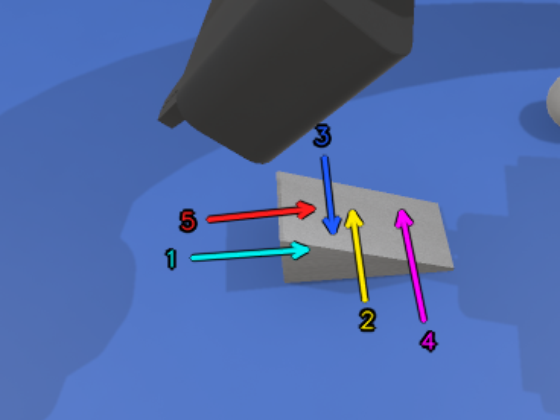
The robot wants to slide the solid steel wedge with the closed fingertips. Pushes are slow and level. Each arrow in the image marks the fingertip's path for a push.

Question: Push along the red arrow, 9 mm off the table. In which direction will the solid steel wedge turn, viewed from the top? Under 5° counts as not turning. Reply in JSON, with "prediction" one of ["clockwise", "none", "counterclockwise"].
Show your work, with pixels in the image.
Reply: The push goes from [209, 219] to [312, 208].
In the image, it goes mostly right.
The center of mass is at [341, 230]. Projected to the push's height, it's at [340, 236].
The push's line passes above the center of mass.
Pushing right, above the center of mass, turns it clockwise.
Answer: {"prediction": "clockwise"}
